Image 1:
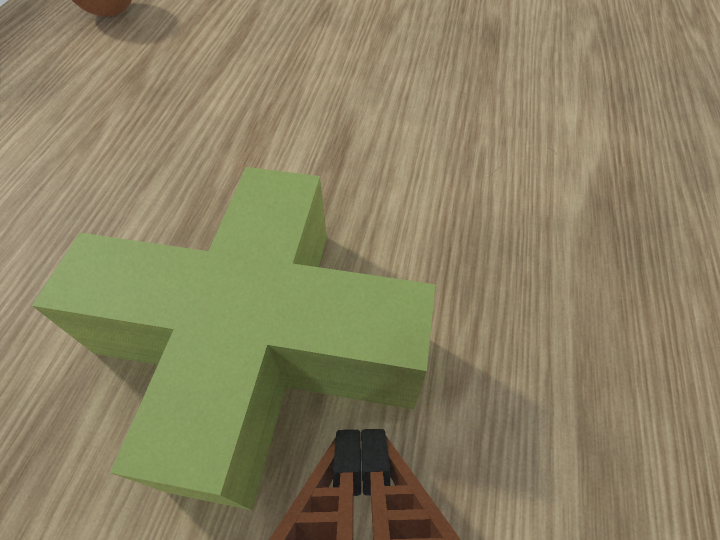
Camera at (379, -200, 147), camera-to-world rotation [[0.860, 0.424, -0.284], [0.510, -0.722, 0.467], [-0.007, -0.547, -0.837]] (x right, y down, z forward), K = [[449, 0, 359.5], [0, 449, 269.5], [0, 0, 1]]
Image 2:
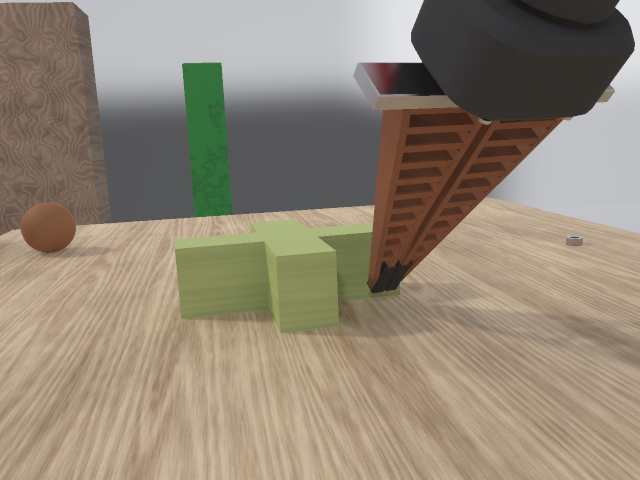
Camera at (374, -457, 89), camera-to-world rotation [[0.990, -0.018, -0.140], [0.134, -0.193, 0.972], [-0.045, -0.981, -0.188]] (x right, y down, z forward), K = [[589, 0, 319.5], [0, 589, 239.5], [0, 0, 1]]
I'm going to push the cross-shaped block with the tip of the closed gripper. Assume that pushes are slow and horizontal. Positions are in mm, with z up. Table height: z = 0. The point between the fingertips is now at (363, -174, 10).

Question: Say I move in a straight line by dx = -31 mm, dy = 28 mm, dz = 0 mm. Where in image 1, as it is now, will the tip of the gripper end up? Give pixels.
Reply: (322, 318)

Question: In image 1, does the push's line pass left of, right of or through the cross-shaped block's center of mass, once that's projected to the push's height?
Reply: Right of it

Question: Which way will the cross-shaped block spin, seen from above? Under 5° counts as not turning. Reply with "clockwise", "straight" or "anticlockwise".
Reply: anticlockwise

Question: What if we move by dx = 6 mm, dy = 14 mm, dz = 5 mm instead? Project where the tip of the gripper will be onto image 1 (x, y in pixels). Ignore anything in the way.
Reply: (404, 403)

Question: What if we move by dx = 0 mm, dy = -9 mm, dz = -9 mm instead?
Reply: (346, 473)

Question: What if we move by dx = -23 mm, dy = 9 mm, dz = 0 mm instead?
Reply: (311, 375)
